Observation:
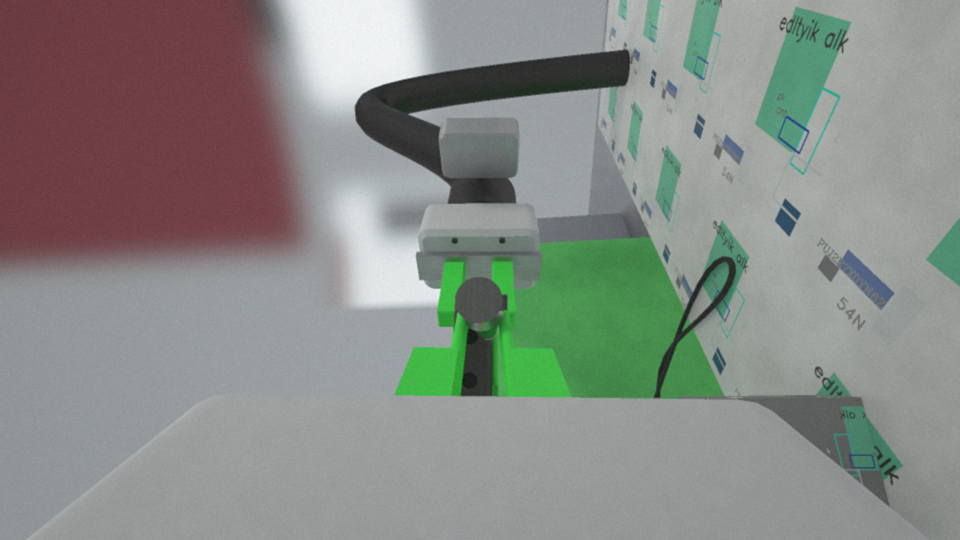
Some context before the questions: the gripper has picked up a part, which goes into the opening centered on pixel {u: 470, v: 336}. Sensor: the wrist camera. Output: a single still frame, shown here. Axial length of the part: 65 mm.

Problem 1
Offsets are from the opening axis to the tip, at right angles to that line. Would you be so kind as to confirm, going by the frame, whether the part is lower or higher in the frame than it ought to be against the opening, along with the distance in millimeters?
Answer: Higher, 1.4 mm
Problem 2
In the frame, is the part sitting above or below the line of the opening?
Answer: Above
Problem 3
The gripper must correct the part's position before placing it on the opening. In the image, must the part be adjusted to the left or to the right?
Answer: To the left
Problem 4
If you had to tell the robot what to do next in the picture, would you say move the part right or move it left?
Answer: I'd say move it left.
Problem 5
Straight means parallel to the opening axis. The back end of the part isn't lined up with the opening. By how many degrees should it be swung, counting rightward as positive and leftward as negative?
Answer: +2°
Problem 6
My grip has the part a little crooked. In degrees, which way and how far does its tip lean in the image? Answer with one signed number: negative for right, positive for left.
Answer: -2°
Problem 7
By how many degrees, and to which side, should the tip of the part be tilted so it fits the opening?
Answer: 2° to the left
